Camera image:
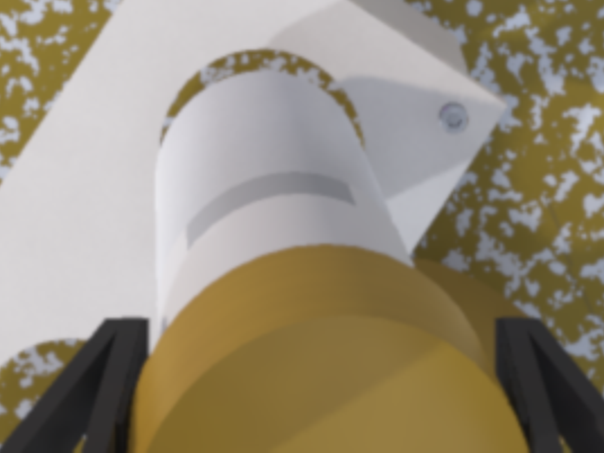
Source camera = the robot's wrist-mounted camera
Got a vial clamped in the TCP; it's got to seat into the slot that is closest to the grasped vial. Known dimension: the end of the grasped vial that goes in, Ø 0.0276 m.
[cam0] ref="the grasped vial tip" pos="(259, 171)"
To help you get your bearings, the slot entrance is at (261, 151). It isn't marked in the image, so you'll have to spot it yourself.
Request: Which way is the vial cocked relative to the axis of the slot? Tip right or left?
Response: left
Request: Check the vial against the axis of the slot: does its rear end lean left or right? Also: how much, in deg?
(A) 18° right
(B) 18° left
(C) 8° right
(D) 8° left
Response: C
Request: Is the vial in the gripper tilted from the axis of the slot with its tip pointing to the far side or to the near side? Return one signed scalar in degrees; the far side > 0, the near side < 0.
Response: 1
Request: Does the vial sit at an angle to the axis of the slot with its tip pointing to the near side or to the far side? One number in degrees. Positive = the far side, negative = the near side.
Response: 1
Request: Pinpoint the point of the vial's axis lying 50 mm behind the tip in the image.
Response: (304, 380)
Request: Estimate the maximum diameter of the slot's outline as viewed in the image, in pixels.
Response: 205 px
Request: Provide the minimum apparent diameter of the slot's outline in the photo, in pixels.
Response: 203 px
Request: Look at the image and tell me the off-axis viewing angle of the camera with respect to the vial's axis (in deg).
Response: 22°
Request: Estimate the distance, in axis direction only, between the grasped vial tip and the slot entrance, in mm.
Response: 6.6 mm
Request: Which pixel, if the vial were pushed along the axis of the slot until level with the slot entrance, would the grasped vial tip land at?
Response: (261, 152)
